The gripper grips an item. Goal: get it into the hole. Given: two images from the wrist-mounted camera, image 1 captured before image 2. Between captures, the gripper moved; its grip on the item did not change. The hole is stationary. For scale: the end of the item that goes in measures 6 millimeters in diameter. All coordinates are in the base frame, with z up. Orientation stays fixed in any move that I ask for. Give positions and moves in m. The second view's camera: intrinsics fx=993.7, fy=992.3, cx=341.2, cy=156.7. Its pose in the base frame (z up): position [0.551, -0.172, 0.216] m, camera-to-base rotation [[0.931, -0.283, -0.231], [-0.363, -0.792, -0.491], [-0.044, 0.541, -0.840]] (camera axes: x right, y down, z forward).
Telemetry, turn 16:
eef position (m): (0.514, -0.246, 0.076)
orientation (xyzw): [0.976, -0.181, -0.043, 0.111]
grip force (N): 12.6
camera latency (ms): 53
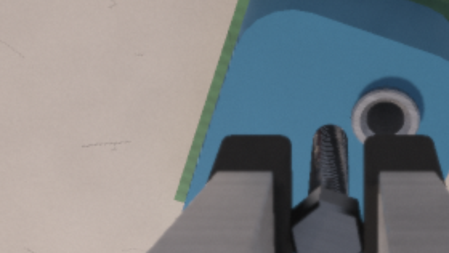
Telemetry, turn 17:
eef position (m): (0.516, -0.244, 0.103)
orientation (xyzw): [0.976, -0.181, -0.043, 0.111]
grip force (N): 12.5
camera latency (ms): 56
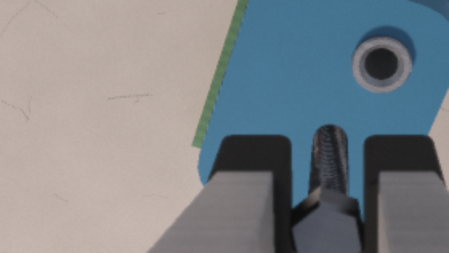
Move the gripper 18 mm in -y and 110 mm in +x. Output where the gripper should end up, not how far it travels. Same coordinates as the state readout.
(0.626, -0.262, 0.103)
